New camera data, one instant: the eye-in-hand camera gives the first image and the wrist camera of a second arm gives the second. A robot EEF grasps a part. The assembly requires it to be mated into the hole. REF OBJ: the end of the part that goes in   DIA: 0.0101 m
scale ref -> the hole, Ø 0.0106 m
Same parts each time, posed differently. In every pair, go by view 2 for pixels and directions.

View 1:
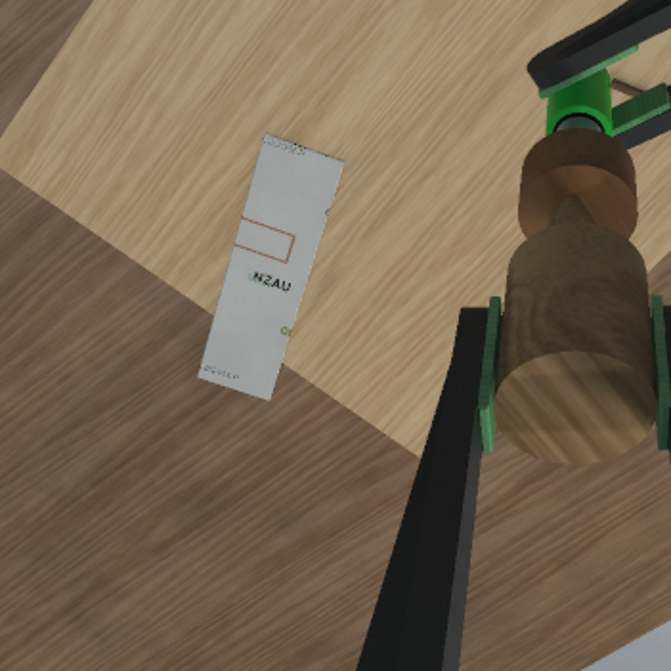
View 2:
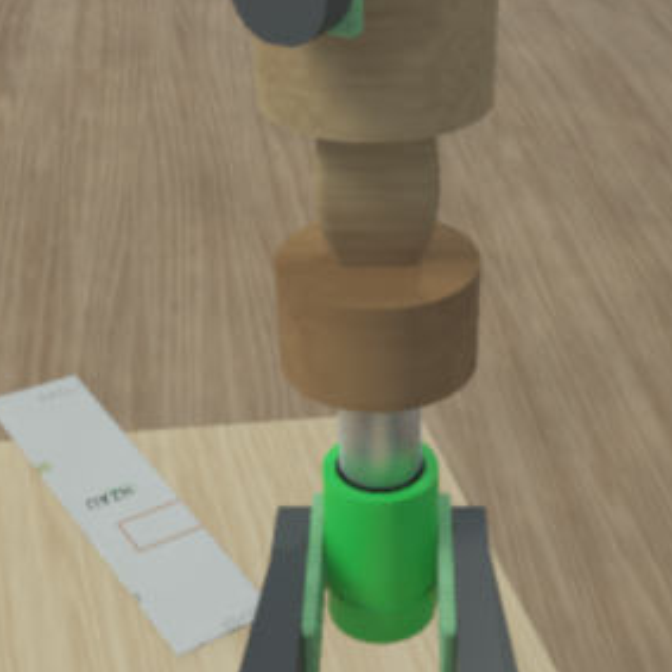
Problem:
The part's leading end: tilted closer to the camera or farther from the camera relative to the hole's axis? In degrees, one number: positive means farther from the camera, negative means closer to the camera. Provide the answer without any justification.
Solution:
0.0
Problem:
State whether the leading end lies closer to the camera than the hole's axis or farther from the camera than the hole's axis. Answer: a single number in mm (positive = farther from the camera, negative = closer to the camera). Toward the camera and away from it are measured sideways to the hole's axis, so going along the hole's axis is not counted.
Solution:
0

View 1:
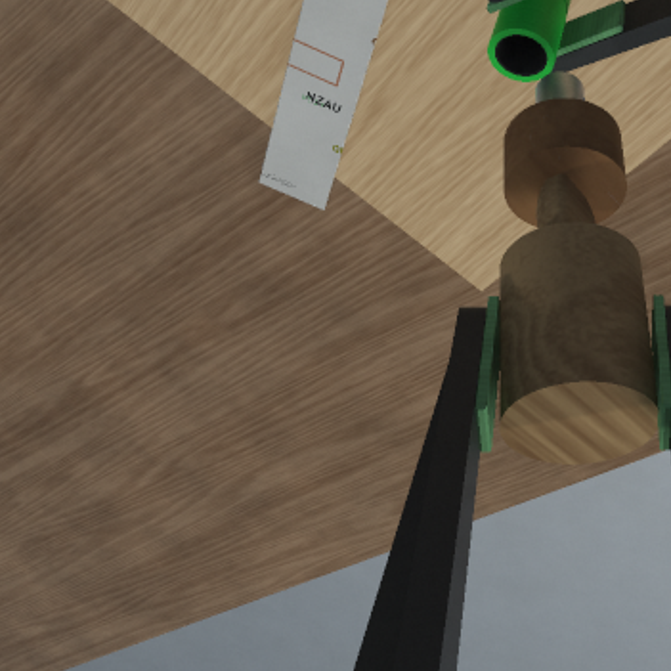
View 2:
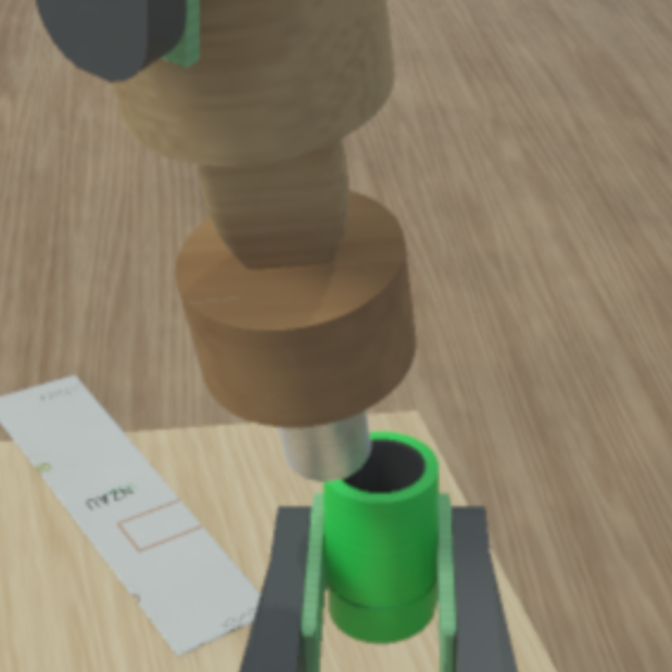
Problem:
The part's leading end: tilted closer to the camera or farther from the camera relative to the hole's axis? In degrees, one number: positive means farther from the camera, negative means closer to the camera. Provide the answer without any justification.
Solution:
10.3
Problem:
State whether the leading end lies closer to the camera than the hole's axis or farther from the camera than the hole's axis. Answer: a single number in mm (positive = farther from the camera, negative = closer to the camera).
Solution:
-8

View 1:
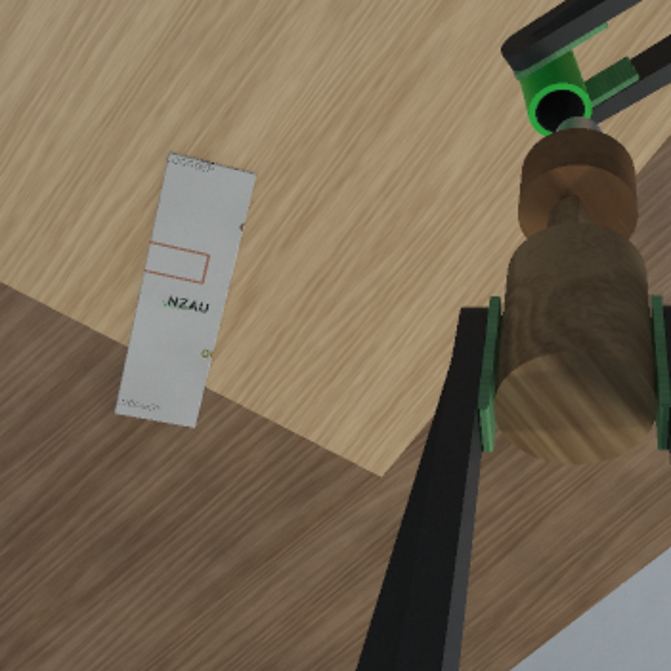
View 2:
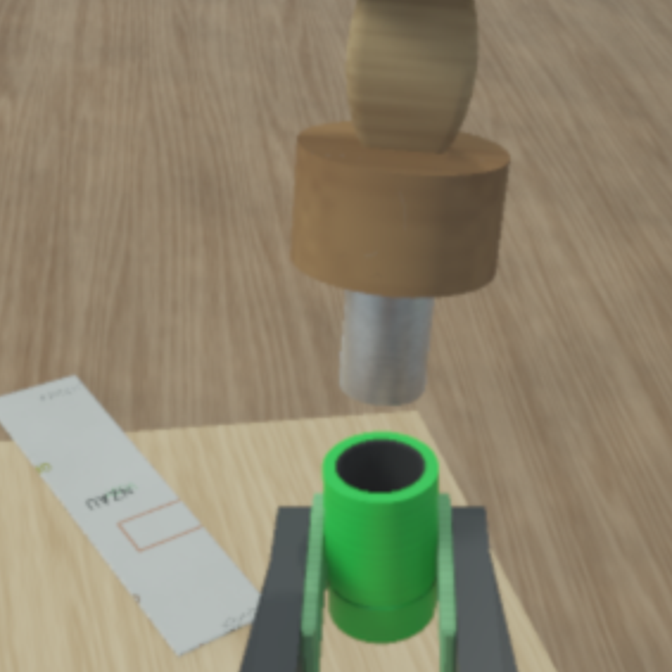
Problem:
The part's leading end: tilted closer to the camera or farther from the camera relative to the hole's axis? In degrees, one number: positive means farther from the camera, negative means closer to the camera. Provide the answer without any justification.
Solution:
-8.6
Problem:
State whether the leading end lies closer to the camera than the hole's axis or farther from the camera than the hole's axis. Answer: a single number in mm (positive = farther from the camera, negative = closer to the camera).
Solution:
-3

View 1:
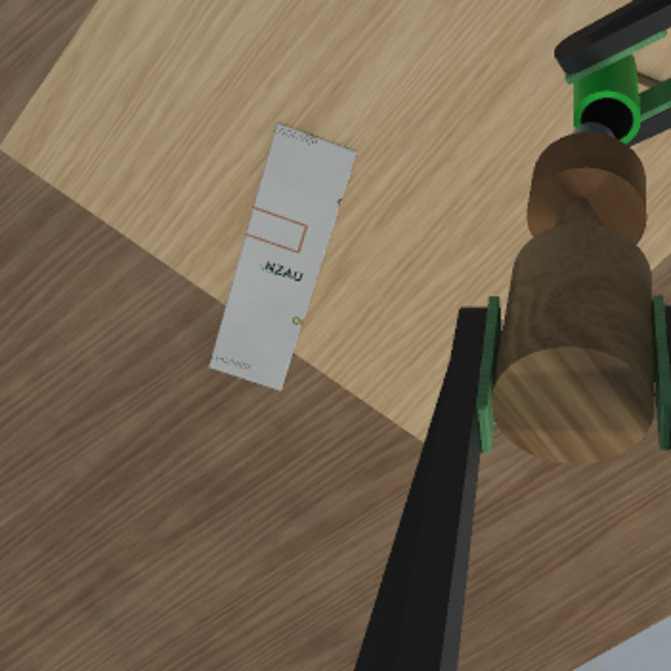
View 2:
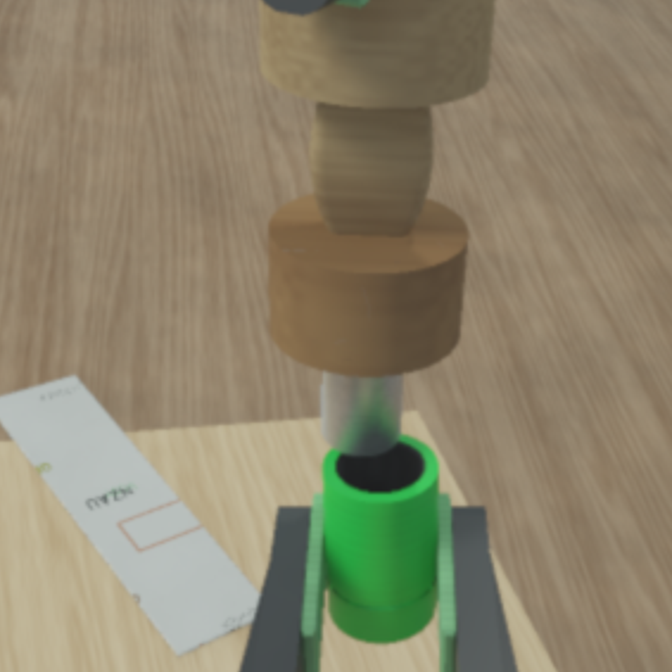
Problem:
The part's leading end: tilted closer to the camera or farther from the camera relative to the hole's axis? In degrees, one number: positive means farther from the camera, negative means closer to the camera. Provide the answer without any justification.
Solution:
-1.1
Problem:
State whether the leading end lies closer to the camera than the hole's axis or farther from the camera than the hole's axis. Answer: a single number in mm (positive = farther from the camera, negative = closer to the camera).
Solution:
5

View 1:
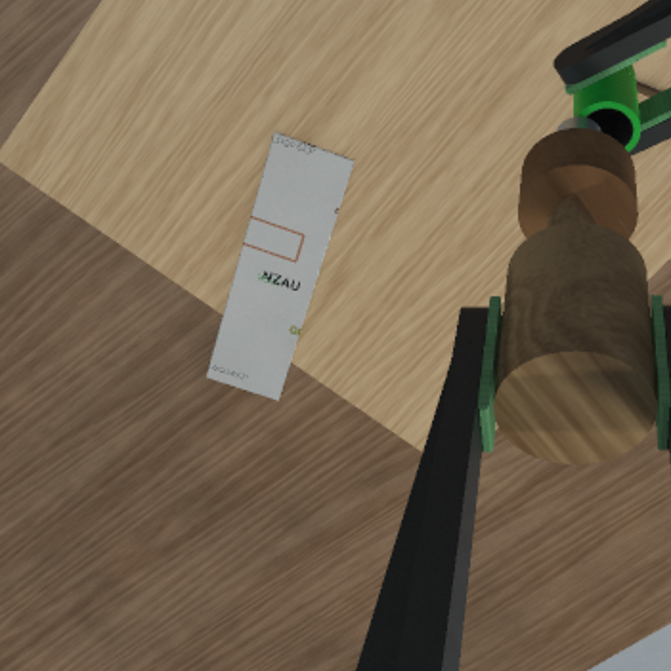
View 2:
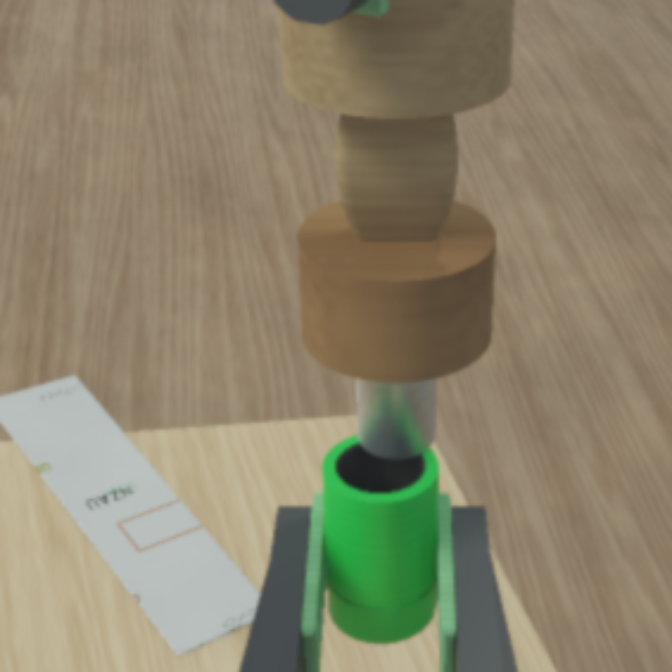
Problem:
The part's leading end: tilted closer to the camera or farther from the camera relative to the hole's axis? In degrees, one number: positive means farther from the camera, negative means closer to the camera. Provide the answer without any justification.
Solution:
-0.3
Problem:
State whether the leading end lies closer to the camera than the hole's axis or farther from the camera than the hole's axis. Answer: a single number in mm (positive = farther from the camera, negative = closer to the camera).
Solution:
6
